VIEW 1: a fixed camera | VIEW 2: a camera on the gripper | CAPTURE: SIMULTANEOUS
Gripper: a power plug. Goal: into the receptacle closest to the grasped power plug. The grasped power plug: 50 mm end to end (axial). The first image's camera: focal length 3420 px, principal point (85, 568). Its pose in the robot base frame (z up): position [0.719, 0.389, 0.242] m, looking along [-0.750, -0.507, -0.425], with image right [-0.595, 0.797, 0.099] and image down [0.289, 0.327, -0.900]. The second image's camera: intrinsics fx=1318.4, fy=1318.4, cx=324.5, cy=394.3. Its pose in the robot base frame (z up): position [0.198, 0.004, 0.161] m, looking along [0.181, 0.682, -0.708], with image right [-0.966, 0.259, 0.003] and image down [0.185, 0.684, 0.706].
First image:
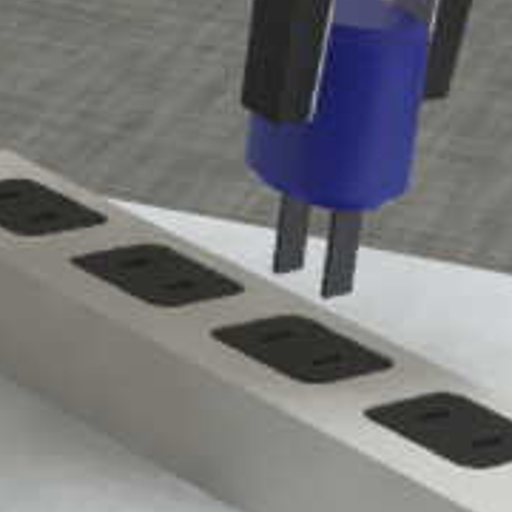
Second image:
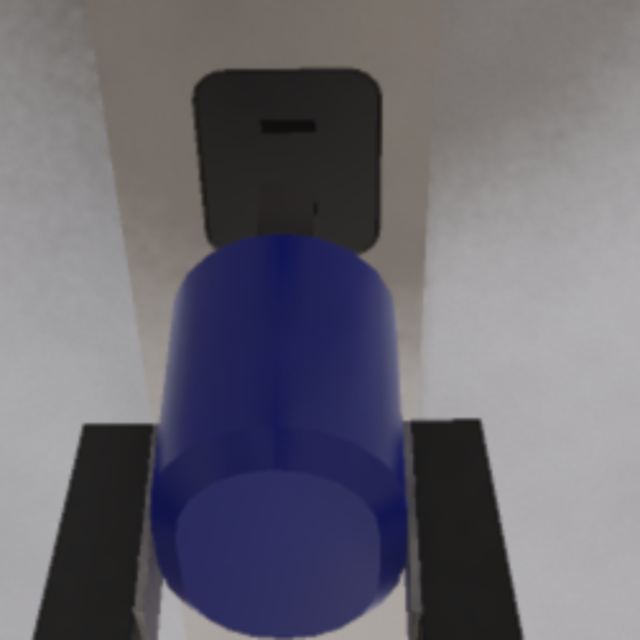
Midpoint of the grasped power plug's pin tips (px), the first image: (311, 283)
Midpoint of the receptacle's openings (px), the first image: (301, 348)
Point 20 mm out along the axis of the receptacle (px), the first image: (316, 242)
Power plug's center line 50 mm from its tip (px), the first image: (348, 9)
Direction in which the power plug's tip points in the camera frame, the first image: [-0.10, 0.90, 0.43]
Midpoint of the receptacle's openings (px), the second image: (289, 169)
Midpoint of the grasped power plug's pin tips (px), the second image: (288, 229)
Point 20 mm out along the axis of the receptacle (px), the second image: (287, 269)
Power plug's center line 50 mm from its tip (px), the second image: (279, 558)
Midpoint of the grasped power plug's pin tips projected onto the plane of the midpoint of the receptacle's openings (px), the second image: (290, 169)
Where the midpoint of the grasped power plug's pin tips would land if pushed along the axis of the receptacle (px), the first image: (302, 348)
